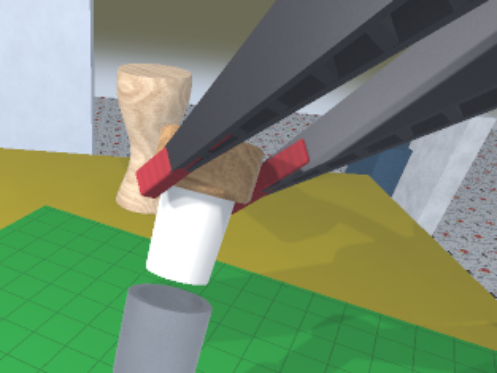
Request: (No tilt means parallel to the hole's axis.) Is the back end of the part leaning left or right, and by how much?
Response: Right, 1.9°
